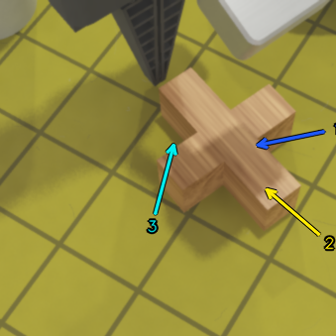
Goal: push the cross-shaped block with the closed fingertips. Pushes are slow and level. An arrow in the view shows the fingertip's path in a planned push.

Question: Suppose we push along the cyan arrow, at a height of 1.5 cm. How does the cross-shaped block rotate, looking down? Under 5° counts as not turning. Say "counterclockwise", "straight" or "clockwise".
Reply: clockwise
